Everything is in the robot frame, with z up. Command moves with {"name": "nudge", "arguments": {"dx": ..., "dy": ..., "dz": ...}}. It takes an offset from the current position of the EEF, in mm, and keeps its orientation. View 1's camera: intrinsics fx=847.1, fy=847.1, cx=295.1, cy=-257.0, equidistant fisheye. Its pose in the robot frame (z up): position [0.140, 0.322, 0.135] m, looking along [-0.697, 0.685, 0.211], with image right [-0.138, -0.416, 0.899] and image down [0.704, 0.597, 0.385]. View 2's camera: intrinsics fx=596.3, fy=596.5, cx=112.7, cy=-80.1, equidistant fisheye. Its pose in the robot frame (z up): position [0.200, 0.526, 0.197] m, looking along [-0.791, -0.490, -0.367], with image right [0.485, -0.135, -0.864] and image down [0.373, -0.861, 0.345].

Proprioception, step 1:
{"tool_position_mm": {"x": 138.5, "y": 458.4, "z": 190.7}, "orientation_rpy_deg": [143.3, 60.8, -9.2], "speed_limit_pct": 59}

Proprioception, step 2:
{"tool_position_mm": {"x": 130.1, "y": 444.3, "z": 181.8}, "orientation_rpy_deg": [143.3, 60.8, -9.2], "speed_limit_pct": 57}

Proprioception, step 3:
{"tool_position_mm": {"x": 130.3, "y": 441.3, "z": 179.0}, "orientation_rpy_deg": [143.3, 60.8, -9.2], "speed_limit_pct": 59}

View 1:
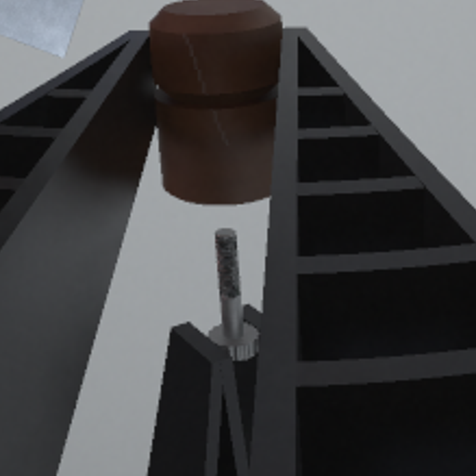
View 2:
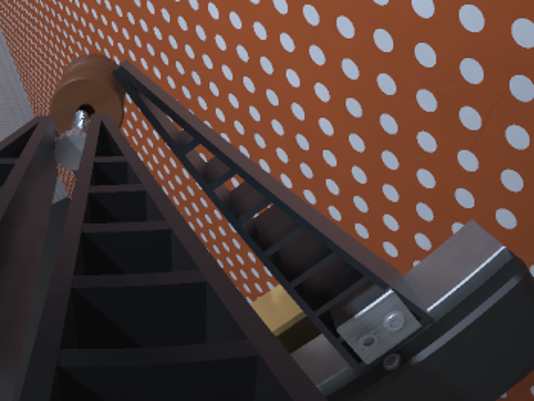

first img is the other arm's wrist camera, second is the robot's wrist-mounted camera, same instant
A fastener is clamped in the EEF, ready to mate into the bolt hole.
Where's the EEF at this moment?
{"x": 130.3, "y": 441.3, "z": 179.0}
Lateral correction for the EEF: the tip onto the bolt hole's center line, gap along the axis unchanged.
{"name": "nudge", "arguments": {"dx": 0.9, "dy": -1.8, "dz": 0.4}}
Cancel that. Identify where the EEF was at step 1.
{"x": 138.5, "y": 458.4, "z": 190.7}
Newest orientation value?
[143.3, 60.8, -9.2]
